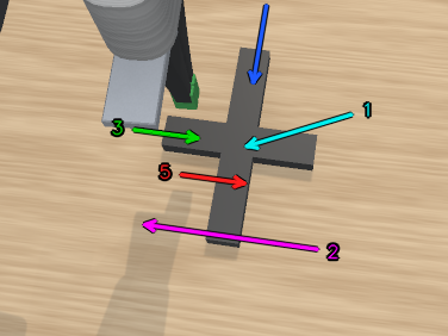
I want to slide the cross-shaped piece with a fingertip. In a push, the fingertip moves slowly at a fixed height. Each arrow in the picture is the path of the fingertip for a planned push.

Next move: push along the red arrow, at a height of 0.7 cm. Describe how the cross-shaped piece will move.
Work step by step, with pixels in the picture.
The push goes from (181, 174) to (244, 183).
In the picture, it goes mostly right.
The center of mass is at (239, 143).
The push's line passes below the center of mass.
Pushing right, below the center of mass, turns it counterclockwise.
Answer: It slides, and turns counterclockwise by about 20° (seen from above).
